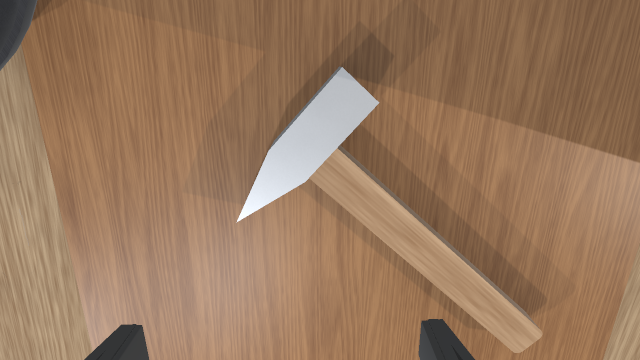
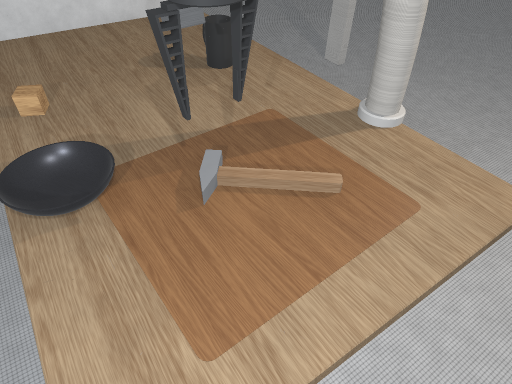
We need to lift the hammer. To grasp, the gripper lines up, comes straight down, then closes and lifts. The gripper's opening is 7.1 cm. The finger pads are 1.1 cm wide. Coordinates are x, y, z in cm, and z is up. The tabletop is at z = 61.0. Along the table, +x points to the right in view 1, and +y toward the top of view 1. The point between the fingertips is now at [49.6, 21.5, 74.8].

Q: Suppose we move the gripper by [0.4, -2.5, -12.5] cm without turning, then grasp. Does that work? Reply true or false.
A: false

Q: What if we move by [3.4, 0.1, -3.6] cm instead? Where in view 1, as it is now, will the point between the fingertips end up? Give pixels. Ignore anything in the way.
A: [386, 263]
